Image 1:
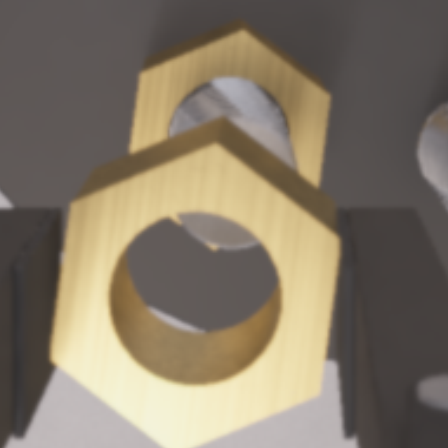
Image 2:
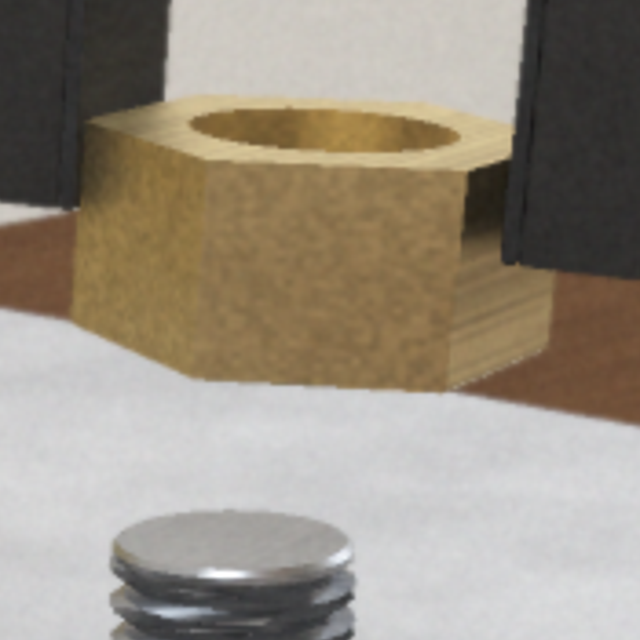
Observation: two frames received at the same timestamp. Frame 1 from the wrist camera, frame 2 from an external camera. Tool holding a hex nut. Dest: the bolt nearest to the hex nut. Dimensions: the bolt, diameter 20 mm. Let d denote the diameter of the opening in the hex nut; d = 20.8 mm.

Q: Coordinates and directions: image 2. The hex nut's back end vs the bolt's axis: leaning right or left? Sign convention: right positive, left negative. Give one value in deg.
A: 4

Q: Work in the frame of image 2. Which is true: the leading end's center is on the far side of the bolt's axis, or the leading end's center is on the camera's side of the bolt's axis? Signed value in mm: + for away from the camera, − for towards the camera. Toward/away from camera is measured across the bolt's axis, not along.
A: 3

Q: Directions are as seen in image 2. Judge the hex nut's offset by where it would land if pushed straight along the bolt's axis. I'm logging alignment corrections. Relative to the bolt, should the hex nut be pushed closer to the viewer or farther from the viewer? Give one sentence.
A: It should be pushed closer to the viewer.

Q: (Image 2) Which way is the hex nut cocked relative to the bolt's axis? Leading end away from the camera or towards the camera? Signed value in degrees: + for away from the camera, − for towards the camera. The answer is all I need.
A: 1

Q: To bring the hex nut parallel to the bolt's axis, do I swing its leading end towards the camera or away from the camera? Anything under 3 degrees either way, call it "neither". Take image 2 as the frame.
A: neither
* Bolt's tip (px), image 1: [233, 183]
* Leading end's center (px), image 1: [205, 253]
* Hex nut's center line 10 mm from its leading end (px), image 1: [199, 279]
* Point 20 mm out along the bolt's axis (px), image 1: [238, 223]
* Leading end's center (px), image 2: [305, 338]
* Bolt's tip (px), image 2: [231, 539]
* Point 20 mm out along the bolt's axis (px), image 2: [231, 297]
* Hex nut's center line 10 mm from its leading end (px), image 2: [315, 216]
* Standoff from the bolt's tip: 16 mm
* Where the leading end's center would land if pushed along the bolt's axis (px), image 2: [304, 528]
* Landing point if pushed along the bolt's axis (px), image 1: [204, 219]
